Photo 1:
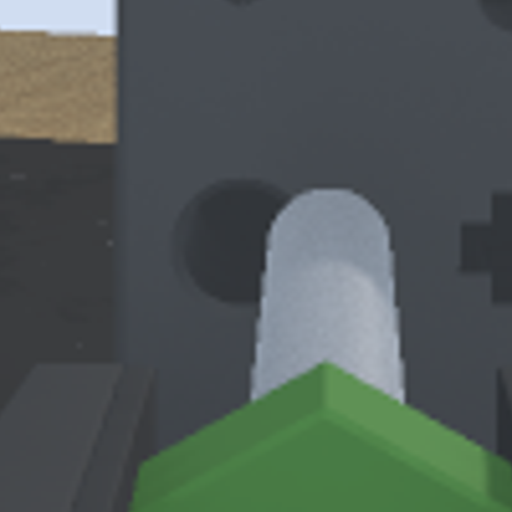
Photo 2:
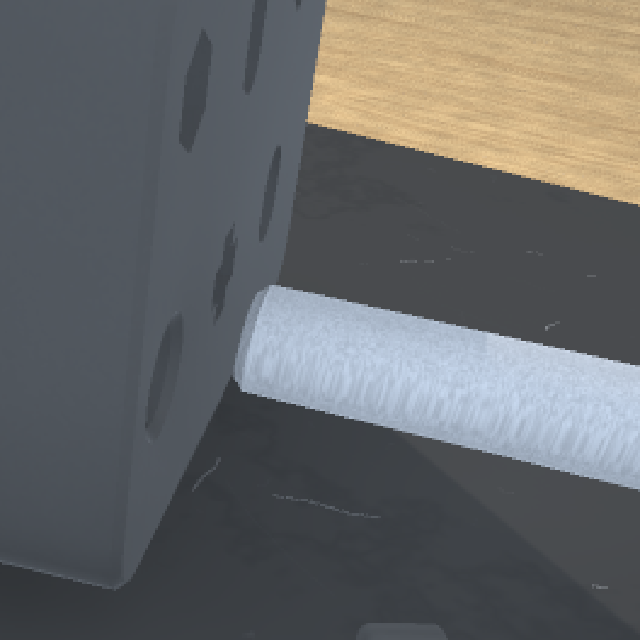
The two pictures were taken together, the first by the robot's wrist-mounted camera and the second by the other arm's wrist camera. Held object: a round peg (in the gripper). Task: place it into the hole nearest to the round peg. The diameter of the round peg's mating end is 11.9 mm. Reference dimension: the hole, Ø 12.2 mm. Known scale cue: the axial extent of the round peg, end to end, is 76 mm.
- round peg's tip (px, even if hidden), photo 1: [329, 244]
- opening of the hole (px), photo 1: [241, 248]
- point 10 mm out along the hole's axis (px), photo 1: [237, 273]
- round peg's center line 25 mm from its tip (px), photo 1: [328, 333]
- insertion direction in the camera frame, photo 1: [0.00, -0.02, 1.00]
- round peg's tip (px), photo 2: [246, 335]
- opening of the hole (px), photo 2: [165, 378]
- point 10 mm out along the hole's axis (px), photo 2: [256, 395]
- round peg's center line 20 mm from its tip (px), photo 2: [429, 379]
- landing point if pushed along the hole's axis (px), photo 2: [187, 325]
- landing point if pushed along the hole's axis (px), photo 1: [328, 228]
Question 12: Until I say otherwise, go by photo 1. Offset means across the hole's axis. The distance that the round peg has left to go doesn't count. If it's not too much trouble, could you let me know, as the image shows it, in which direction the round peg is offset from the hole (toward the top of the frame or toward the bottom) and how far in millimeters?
Toward the top of the frame, 2.1 mm
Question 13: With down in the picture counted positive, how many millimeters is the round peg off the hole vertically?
-2.1 mm
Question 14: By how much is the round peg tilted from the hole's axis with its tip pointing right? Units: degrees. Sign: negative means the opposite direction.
0
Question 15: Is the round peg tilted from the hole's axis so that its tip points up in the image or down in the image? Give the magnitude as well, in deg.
4° up
